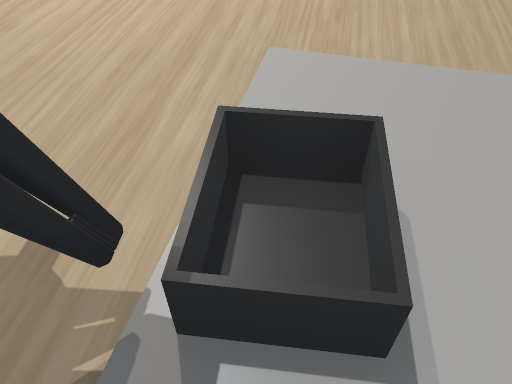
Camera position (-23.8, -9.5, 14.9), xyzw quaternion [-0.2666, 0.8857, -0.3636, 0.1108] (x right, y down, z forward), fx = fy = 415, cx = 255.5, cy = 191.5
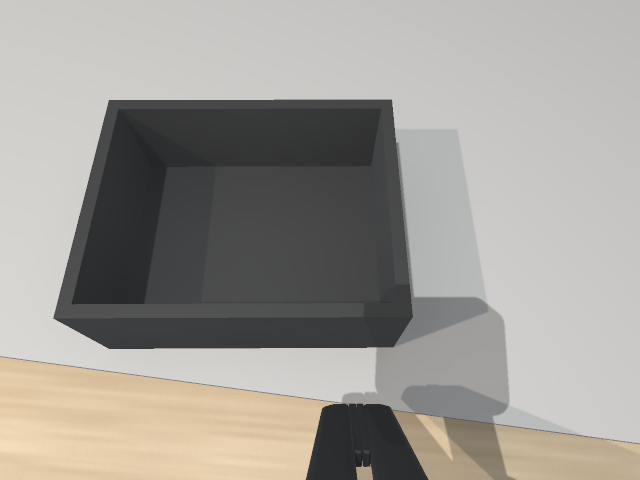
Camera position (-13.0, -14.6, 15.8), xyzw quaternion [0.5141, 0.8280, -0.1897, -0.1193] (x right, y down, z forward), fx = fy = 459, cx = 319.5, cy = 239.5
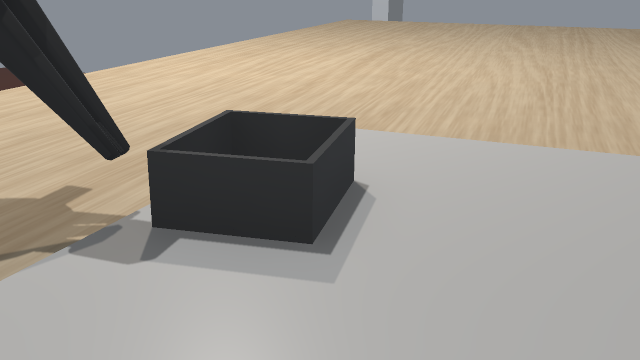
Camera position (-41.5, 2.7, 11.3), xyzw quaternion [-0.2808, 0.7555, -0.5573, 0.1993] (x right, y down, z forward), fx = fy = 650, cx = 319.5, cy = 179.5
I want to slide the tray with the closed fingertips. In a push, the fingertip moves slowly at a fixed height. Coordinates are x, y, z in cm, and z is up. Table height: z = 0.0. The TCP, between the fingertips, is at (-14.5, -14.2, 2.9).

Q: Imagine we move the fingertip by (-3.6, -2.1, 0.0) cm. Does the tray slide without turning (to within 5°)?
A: No.
